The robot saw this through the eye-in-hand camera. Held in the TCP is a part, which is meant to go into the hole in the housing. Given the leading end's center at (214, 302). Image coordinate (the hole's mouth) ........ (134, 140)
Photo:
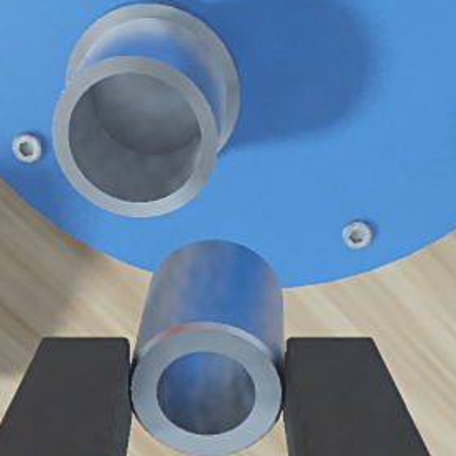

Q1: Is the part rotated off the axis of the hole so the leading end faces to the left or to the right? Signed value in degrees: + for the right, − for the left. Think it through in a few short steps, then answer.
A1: Leading end at (214, 302)
20 mm back along its center line: (206, 388)
If it were straight, that would be at (201, 394)
The difference has a component of 3.0 px to the right
At about 9.3 px/mm, that's 3.0 / 9.3 = 0.3 mm
Its tail end leans asin(0.3 / 20) = 1° that way, so its leading end points to the left
=> -1
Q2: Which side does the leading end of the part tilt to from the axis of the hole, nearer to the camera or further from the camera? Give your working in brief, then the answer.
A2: If it were straight, the part would be seen about 30° from end-on
It's seen about 27° from end-on
Its tail end leans 30 - 27 = 3° nearer to the camera, so its leading end points further from the camera
=> Further
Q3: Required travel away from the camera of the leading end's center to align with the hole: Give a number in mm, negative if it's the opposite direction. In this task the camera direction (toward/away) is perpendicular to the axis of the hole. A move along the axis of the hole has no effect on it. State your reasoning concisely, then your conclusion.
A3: Leading end at (214, 302), hole at (134, 140)
Gap along the axis ≈ 21.7 mm
Pushed straight in, it lands at (225, 227)
Its miss has a component of 61.2 px further from the camera
Scale that way ≈ 6.69 px/mm
Offset = 61.2 / 6.69 = 9.1 mm
=> -9.1
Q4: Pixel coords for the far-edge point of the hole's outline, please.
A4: (121, 200)
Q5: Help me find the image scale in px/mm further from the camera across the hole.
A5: 7.0
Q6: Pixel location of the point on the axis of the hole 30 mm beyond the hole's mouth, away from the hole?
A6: (97, 236)
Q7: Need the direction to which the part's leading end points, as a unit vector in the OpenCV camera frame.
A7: [0.05, -0.53, 0.85]
